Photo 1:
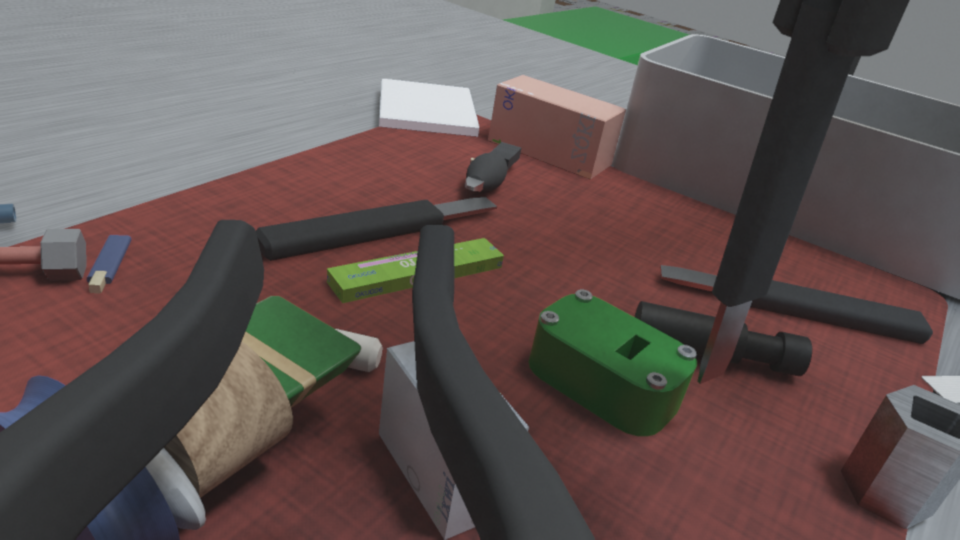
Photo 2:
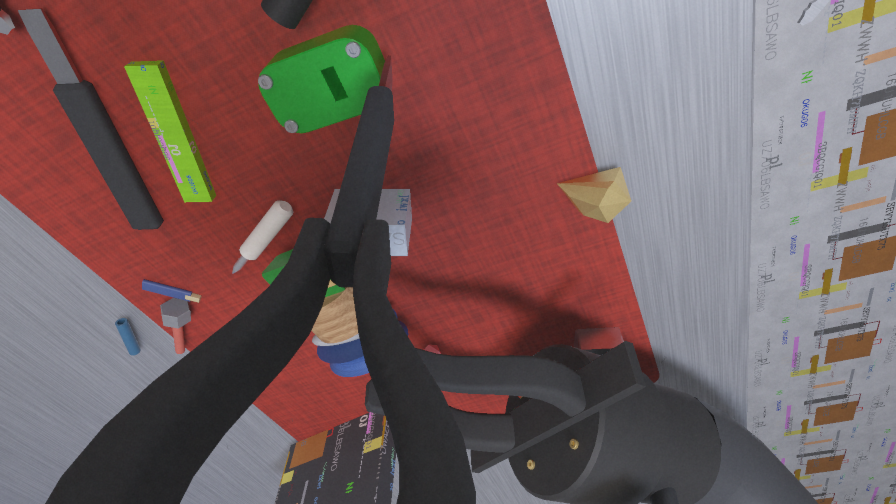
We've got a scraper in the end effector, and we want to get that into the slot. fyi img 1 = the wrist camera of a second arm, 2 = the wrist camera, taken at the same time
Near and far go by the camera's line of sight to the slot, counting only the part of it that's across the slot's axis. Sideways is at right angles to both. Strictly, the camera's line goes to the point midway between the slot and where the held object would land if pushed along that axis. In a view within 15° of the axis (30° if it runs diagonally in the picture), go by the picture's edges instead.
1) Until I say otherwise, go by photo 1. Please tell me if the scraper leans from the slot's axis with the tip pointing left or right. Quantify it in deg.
right, 3.1°
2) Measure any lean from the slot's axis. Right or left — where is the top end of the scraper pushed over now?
It is pushed over to the left.
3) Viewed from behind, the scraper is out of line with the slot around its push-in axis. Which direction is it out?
Clockwise
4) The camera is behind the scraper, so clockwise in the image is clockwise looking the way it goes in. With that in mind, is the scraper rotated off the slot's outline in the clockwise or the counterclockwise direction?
It's rotated off in the clockwise direction.
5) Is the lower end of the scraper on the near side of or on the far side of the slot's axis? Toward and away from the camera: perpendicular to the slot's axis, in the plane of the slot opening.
near side
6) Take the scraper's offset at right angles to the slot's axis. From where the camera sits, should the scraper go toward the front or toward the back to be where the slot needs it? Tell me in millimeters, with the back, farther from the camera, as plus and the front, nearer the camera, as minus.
+7 mm
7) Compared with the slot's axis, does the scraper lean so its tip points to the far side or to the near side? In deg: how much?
far side, 4.3°
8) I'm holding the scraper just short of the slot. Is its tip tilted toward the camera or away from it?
Away from the camera.
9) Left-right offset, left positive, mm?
-25 mm
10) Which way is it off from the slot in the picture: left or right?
Right
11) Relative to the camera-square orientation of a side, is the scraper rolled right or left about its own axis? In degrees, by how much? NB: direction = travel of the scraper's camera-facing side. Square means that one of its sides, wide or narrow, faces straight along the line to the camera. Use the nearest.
left, 34.0°
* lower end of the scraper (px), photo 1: [710, 378]
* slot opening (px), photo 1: [633, 346]
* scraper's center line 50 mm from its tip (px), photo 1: [756, 241]
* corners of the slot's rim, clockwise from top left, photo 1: [614, 350], [635, 333], [651, 342], [630, 359]
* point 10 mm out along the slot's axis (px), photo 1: [641, 322]
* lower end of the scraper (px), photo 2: [390, 67]
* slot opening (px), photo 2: [334, 84]
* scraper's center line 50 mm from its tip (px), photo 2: [375, 132]
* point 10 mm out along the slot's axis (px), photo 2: [329, 93]
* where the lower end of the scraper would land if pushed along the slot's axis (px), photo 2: [391, 63]
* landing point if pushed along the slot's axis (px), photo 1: [706, 387]
